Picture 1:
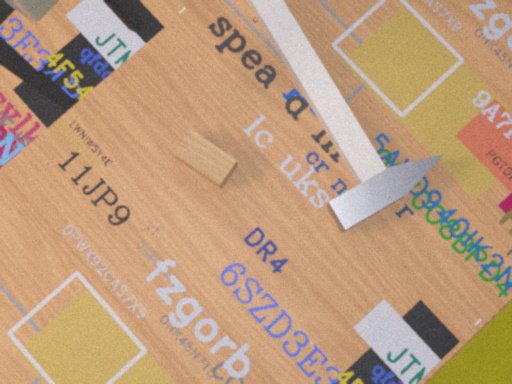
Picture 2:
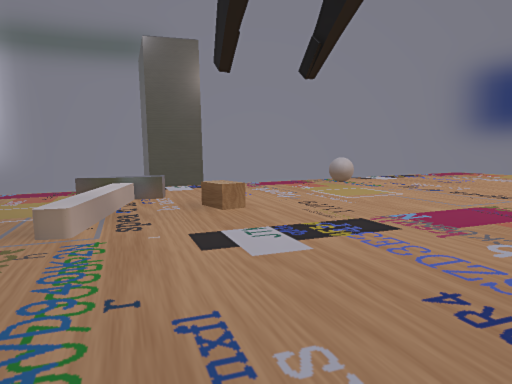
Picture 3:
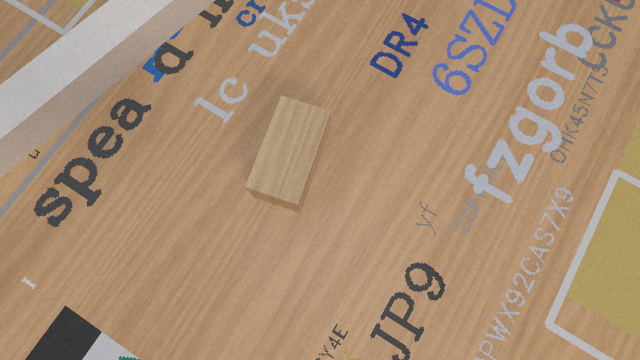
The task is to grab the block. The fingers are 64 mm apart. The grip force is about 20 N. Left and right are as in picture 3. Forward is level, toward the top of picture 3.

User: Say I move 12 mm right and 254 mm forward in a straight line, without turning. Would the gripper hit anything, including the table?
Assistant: No.
